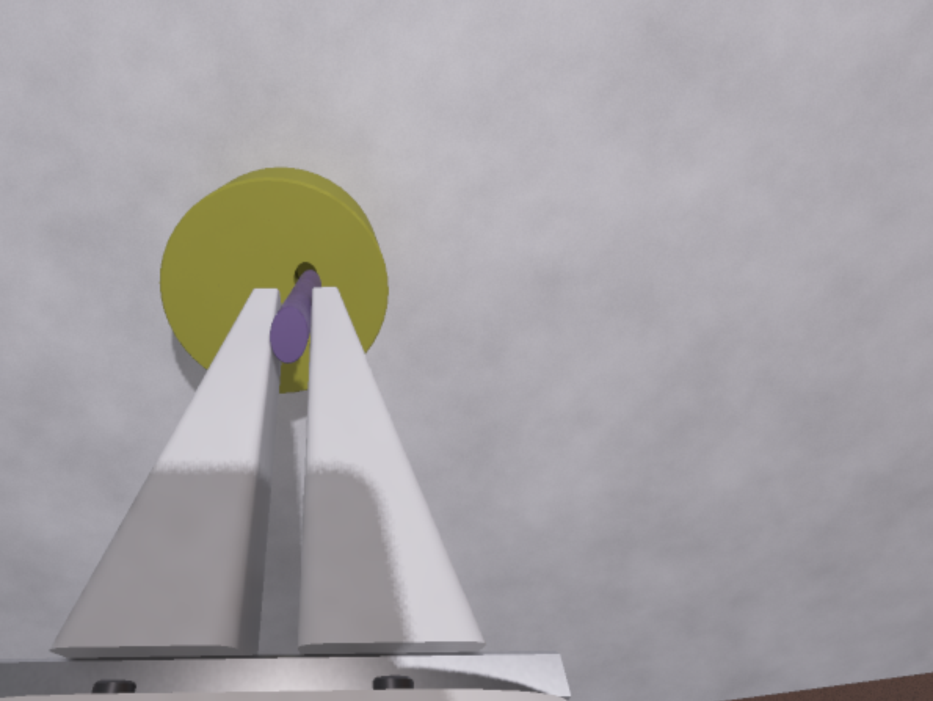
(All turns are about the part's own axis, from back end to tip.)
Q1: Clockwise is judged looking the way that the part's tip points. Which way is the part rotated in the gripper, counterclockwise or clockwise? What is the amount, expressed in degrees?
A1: 6 degrees clockwise
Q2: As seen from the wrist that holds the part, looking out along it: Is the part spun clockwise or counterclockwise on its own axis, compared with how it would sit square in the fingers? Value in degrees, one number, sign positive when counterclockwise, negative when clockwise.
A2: -6
